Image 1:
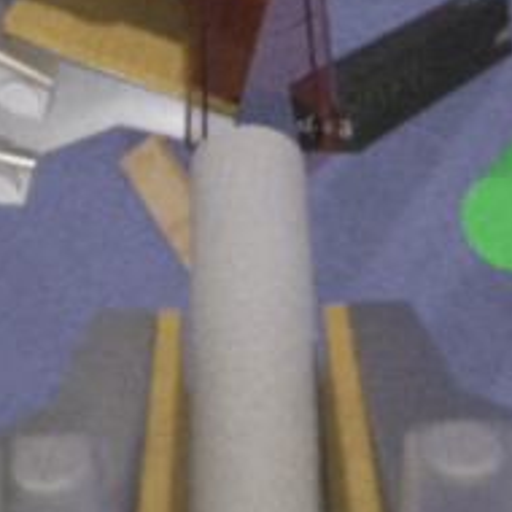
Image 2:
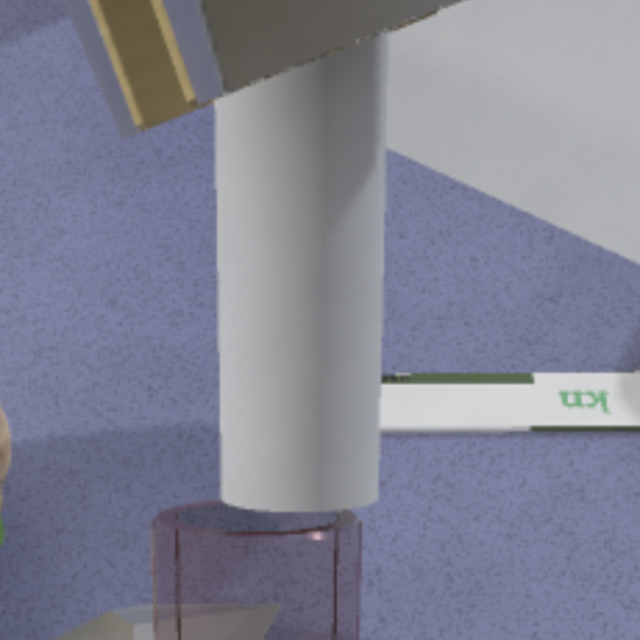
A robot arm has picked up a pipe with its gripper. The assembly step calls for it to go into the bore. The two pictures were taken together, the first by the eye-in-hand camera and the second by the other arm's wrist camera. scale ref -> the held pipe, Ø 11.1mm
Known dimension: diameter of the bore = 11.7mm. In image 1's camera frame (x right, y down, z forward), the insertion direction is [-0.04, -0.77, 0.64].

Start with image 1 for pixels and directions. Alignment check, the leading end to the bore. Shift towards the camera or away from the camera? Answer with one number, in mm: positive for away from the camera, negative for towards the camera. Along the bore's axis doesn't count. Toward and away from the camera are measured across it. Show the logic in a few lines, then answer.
Image 1: leading end at [247, 167], bore at [262, 136]
Image 2: leading end at [299, 497], bore at [256, 515]
Let g be the gap along the axis, d the offset away from image 1's camera, and s the offset to the right in image 1
s ≈ -1.6 mm
In image 1 it looks 2.9 mm out along the axis: 0.7 g + 0.72 d + 0.01 s = 2.9
In image 2 it looks 1.3 mm out along the axis: 0.98 g + 0.06 d + 0.17 s = 1.3
Solving: g = 1.4 mm, d = 2.6 mm
Answer: -2.6
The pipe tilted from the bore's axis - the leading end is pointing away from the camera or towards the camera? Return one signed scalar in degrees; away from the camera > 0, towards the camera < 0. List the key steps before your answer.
If it were straight, the pipe would be seen about 46° from end-on
It's seen about 45° from end-on
Its rear end leans 46 - 45 = 1° towards the camera, so its leading end points away from the camera
Answer: 1
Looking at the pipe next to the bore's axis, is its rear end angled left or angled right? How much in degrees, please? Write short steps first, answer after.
Leading end at [247, 167]
30 mm back along its center line: [256, 429]
If it were straight, that would be at [258, 431]
The difference has a component of 2.0 px left
At about 12.32 px/mm, that's 2.0 / 12.32 = 0.2 mm
Its rear end leans asin(0.2 / 30) = 0° that way
Answer: 0°
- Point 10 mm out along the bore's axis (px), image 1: [266, 213]
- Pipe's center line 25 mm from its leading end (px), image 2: [300, 113]
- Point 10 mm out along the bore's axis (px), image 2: [256, 373]
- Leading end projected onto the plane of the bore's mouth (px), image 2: [299, 517]
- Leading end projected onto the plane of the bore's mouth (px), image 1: [247, 156]
